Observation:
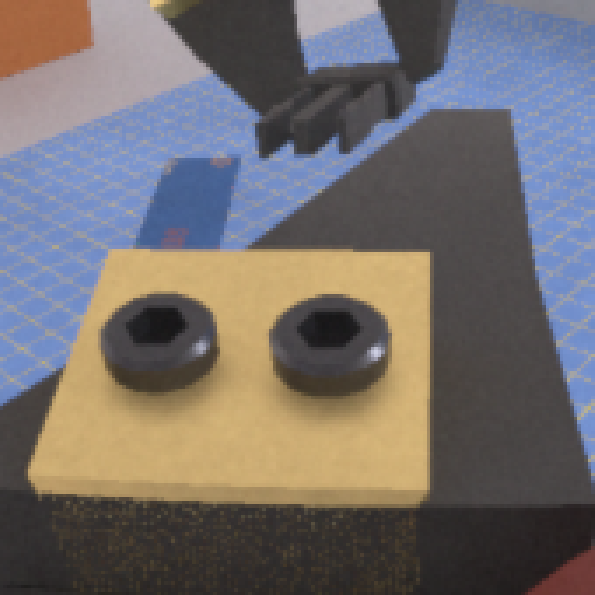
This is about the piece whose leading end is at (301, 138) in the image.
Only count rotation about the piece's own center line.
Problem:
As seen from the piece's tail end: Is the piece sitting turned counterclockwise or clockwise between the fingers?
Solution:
Counterclockwise
